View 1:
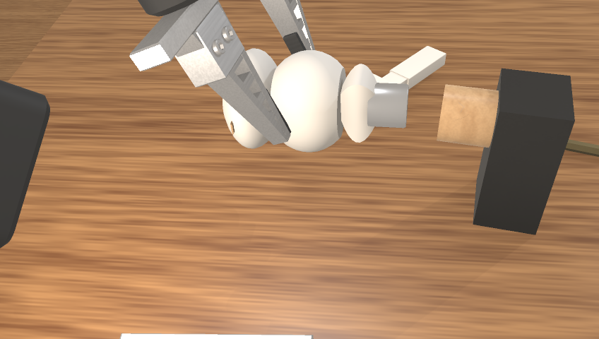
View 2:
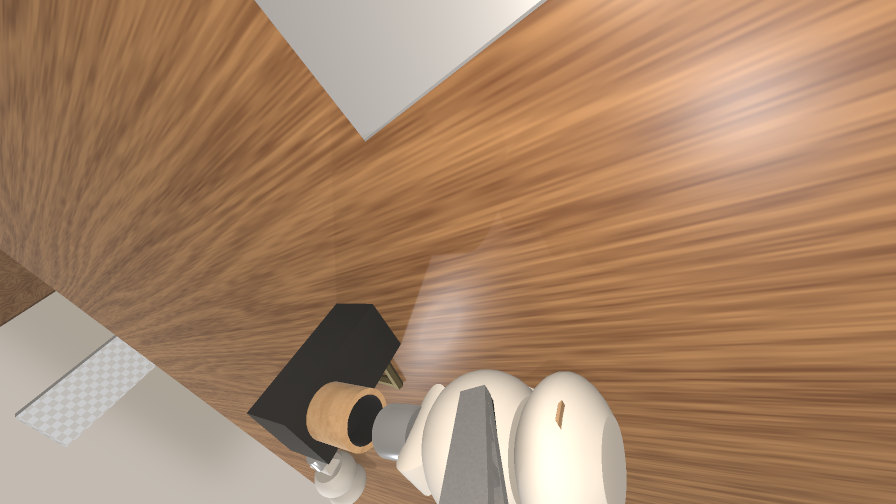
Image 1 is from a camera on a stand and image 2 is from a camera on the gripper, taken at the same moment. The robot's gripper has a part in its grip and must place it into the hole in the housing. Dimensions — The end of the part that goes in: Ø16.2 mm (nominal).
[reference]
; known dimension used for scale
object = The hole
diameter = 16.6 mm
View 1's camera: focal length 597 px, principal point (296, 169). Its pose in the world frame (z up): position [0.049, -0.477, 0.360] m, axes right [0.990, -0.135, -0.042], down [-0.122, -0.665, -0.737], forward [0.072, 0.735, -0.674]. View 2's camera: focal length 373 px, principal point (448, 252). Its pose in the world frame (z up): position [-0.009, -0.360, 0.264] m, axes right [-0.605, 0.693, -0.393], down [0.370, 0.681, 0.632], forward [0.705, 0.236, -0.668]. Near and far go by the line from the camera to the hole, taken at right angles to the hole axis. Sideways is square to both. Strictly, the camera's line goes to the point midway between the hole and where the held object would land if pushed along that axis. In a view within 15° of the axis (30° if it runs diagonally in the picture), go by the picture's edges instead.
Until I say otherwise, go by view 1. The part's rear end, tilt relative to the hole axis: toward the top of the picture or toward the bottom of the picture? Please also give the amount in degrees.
Down, 5°
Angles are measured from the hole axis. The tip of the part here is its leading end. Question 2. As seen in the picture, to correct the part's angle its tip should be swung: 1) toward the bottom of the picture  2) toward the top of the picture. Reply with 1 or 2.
1
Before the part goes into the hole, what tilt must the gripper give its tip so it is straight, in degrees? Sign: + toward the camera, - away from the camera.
+3°
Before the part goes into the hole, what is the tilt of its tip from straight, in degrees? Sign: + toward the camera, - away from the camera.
-3°
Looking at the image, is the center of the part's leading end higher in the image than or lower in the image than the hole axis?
Higher
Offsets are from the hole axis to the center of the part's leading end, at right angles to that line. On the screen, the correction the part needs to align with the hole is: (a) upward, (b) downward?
(b) downward
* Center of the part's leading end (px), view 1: (407, 106)
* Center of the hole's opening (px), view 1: (441, 112)
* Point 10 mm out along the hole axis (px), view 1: (413, 109)
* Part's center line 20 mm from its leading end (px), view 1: (353, 103)
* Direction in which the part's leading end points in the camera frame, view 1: [0.98, 0.07, -0.19]
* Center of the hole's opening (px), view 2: (366, 420)
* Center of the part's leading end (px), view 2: (389, 429)
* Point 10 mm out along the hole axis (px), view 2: (387, 425)
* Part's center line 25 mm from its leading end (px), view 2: (453, 439)
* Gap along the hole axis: 12.3 mm
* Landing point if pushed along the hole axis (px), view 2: (362, 422)
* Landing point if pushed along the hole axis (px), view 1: (441, 110)
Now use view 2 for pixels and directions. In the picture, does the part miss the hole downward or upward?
It misses downward in the picture.
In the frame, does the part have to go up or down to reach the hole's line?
It has to go up in the frame.
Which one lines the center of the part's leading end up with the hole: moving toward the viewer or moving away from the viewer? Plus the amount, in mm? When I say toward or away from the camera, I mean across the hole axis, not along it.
Away, 1.2 mm
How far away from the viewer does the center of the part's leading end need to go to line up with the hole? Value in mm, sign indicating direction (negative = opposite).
1.2
